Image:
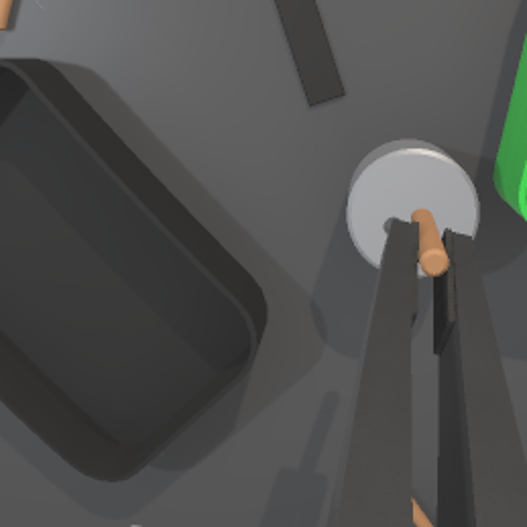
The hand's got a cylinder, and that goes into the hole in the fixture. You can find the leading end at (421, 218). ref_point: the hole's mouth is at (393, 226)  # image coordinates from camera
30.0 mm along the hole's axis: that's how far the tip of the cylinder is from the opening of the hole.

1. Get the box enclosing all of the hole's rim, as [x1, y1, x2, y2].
[383, 217, 403, 236]
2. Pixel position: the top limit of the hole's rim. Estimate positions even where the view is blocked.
(393, 217)
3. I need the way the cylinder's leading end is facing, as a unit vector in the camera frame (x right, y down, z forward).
[-0.06, -0.33, 0.94]
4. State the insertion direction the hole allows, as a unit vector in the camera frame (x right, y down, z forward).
[-0.09, -0.33, 0.94]
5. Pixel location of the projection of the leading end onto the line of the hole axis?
(398, 249)
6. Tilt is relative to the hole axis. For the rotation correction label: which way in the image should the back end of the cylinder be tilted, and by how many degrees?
Right, 2°
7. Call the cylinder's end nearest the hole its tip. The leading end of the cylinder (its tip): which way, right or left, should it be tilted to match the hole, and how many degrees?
Left, 2°
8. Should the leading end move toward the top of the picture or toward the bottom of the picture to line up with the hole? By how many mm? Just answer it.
down, 10.3 mm
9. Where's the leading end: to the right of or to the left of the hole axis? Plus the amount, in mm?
right, 7.8 mm
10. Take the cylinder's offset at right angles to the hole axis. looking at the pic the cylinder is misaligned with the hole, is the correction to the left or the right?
to the left
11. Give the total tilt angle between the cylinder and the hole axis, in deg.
2 deg
